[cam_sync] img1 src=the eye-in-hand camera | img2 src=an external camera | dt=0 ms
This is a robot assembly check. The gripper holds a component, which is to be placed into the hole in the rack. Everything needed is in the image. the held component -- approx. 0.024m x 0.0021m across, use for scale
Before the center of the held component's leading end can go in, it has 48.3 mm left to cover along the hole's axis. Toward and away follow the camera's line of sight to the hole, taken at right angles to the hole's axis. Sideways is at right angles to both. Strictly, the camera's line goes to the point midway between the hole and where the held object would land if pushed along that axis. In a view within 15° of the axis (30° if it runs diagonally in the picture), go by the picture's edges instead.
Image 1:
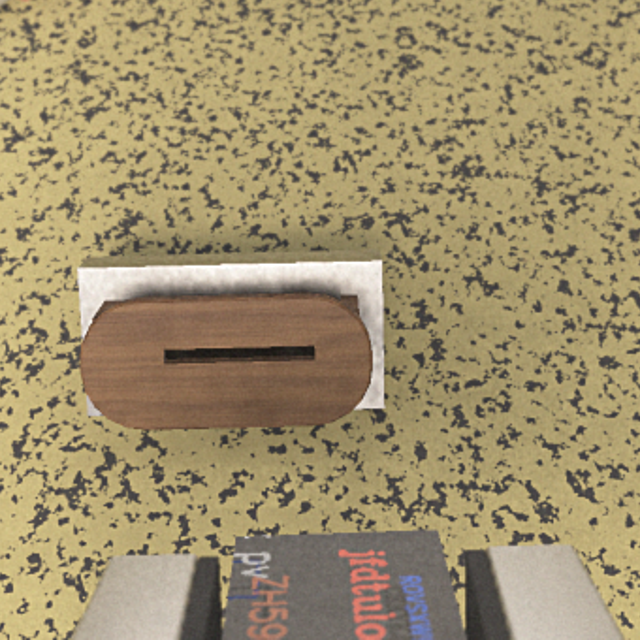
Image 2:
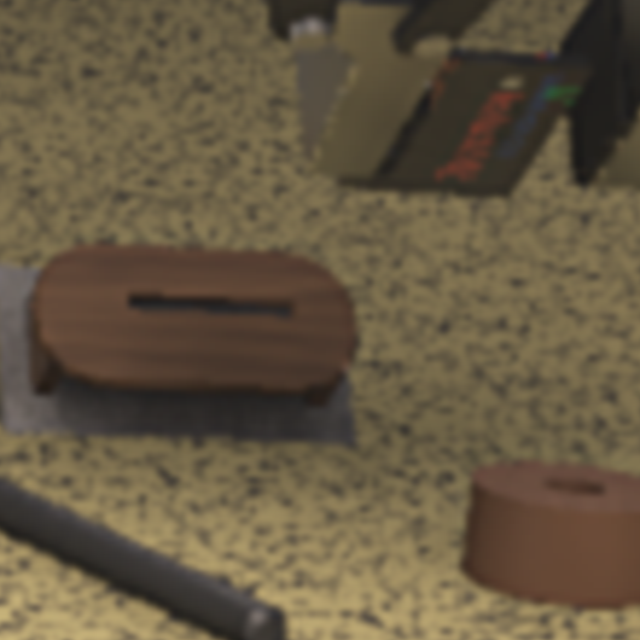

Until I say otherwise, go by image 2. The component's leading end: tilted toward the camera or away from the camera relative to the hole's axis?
Toward

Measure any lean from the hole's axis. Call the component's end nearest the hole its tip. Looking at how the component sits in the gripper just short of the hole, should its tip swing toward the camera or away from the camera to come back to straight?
Its tip should swing 3° away from the camera.

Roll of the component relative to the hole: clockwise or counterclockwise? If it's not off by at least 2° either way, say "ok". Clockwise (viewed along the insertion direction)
ok
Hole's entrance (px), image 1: (239, 354)
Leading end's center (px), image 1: (337, 540)
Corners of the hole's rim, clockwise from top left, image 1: (163, 349), (314, 345), (315, 360), (164, 364)
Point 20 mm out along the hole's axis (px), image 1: (228, 401)
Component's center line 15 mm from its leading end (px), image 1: (341, 605)
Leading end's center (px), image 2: (421, 188)
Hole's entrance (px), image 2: (211, 305)
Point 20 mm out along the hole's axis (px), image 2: (248, 238)
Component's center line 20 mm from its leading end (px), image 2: (470, 107)
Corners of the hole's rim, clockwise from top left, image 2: (127, 293), (293, 300), (295, 316), (128, 309)
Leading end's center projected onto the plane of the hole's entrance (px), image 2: (319, 351)
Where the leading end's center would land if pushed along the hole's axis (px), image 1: (334, 392)

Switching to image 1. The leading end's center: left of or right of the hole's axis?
Right

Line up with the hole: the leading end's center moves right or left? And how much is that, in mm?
Left, 15.9 mm

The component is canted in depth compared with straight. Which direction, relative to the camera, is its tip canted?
Away from the camera
